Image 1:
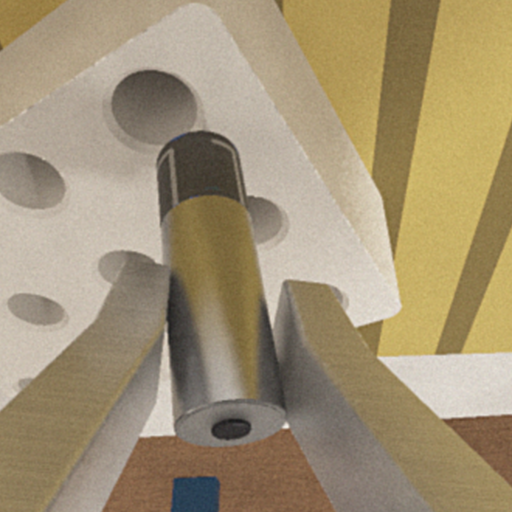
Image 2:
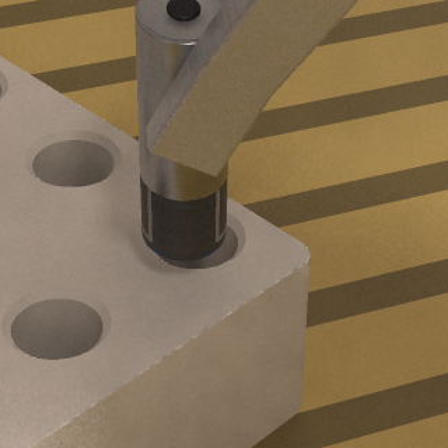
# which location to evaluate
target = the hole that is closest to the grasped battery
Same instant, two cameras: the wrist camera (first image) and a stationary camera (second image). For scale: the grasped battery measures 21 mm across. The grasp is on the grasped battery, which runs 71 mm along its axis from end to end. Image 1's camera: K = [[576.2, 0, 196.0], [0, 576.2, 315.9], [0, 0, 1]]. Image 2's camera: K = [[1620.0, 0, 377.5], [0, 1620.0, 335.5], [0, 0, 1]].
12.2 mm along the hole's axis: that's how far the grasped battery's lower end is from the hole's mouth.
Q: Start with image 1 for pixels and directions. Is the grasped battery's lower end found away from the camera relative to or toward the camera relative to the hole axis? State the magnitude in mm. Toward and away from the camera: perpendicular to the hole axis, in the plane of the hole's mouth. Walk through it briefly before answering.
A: Image 1: tip at (198, 164), hole at (153, 114)
Image 2: tip at (184, 230), hole at (195, 236)
Let g be the gap along the axis, d the offset away from image 1's camera, and s the offset to the right in image 1
s ≈ 12.6 mm
In image 1 it looks 9.4 mm out along the axis: 0.59 g + 0.8 d - 0.05 s = 9.4
In image 2 it looks 1.4 mm out along the axis: 0.77 g - 0.03 d - 0.63 s = 1.4
Solving: g = 12.3 mm, d = 3.5 mm
Answer: away, 3.5 mm

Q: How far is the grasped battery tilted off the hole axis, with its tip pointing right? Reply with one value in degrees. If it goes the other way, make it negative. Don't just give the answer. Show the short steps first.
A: Tip at (198, 164)
50 mm back along its center line: (219, 333)
If it were straight, that would be at (184, 331)
The difference has a component of 35.5 px right
At about 4.97 px/mm, that's 35.5 / 4.97 = 7.1 mm
Its back end leans asin(7.1 / 50) = 8° that way, so its tip points left
Answer: -8
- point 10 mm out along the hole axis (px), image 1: (149, 139)
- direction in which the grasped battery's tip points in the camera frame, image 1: [-0.08, -0.83, 0.55]
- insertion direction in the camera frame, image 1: [0.06, -0.82, 0.57]
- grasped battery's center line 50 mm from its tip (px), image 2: (183, 80)
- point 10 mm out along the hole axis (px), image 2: (195, 206)
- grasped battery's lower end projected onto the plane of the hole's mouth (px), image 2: (184, 268)
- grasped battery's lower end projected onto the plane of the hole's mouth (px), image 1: (200, 133)
